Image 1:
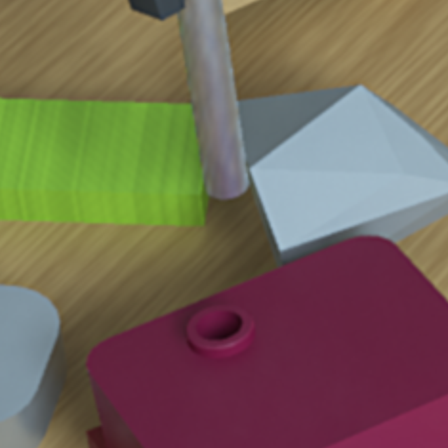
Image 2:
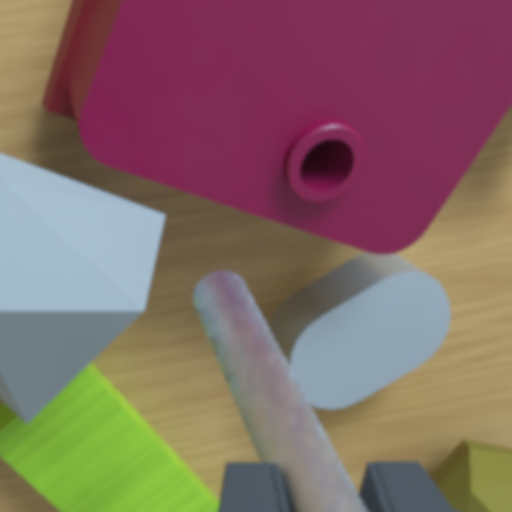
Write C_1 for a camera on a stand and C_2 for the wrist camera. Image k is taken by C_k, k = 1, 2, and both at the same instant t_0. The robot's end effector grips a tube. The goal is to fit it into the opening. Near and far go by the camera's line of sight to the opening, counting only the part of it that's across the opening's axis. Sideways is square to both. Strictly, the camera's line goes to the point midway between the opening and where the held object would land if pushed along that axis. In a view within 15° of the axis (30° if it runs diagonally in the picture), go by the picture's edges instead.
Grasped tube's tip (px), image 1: (226,185)
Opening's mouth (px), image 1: (219,325)
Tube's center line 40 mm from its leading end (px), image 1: (205,44)
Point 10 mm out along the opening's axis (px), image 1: (212,291)
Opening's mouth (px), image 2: (327,165)
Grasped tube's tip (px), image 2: (219,295)
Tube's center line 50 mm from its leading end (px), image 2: (298,461)
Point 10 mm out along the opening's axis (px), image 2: (344,187)
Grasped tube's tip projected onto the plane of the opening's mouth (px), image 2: (199,248)
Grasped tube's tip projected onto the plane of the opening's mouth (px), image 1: (238,246)
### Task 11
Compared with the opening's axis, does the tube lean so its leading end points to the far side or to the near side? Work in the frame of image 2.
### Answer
Far side
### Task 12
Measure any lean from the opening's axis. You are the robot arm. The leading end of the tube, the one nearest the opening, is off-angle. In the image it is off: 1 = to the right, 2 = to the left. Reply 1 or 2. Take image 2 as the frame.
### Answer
2
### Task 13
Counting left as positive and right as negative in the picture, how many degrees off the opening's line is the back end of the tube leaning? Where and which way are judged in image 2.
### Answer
-2°
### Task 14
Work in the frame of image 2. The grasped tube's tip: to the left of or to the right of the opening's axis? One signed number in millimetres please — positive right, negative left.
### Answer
-29.4
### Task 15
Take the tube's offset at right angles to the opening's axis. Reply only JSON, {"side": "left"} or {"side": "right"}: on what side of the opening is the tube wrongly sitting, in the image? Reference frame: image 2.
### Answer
{"side": "left"}
